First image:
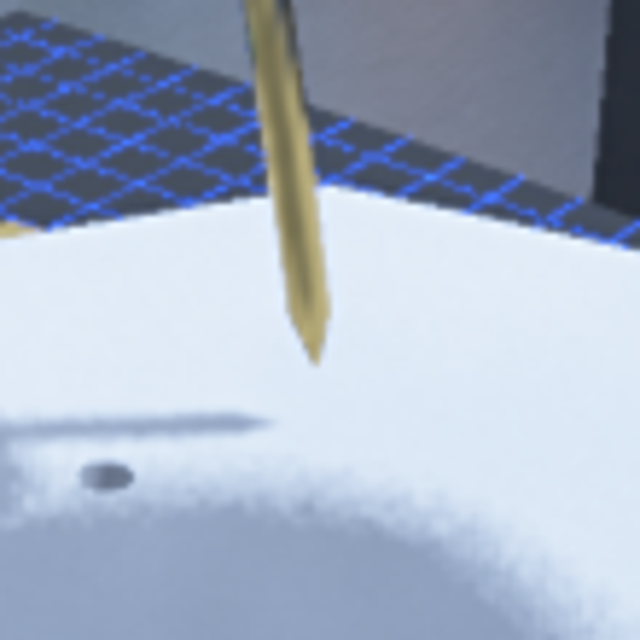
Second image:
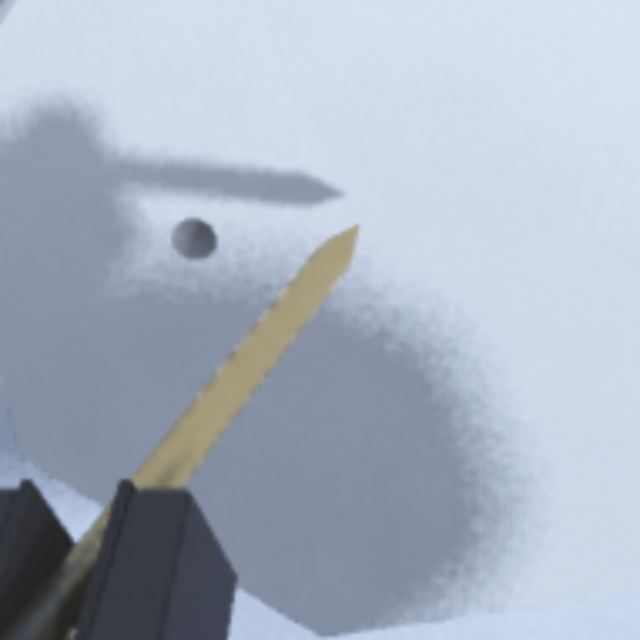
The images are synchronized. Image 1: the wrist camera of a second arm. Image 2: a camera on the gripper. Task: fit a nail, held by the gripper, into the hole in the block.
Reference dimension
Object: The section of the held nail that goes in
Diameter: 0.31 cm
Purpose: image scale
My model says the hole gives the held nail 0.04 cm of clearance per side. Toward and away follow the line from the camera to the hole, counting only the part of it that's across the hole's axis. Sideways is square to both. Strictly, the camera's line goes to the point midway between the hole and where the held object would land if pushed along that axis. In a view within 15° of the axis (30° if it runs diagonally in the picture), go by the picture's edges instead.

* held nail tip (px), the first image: x=316, y=365
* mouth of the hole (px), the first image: x=104, y=473
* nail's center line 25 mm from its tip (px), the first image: x=272, y=39
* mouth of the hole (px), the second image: x=193, y=240
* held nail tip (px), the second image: x=357, y=226
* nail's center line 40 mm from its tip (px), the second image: x=72, y=590
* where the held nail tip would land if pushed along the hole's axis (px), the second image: x=370, y=202
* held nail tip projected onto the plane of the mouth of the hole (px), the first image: x=313, y=424
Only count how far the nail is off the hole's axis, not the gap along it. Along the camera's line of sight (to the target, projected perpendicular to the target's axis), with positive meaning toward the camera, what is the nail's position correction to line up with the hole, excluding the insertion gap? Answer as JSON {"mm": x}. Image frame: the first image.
{"mm": 7}
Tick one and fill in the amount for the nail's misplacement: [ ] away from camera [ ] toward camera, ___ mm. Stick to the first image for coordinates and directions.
Away from camera, 7 mm
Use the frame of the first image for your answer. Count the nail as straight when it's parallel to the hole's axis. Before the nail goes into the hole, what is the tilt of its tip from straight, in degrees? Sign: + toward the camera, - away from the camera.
-7.1°
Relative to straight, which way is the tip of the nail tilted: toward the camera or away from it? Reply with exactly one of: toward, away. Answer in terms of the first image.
away
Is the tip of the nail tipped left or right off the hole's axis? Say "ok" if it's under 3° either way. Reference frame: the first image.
right
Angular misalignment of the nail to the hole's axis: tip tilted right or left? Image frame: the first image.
right
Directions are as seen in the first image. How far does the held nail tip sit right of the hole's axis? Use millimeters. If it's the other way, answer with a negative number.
14
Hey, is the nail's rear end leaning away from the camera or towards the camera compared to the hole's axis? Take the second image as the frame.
away
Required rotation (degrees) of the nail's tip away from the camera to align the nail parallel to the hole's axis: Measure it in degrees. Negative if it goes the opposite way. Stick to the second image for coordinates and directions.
9.4
